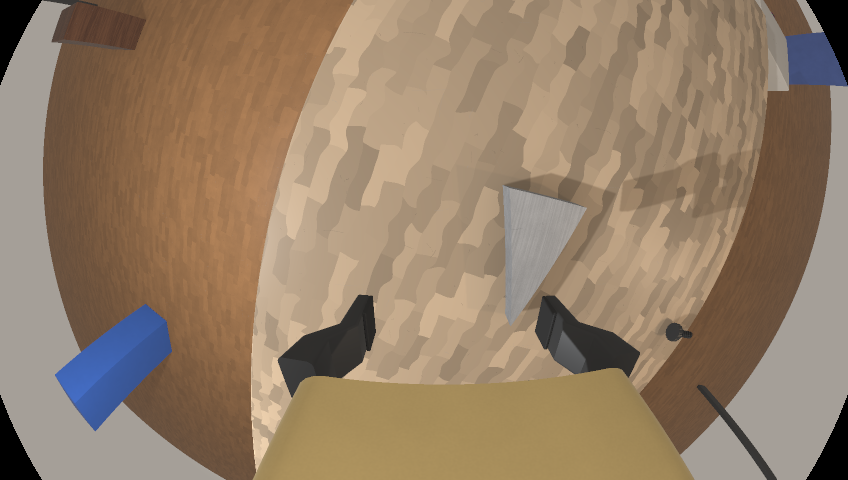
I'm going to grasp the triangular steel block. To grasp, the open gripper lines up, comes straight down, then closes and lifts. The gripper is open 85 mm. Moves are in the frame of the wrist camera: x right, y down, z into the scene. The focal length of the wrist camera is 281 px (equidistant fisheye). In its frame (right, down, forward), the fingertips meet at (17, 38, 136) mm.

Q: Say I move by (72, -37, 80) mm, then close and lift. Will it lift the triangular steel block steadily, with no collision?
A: Yes
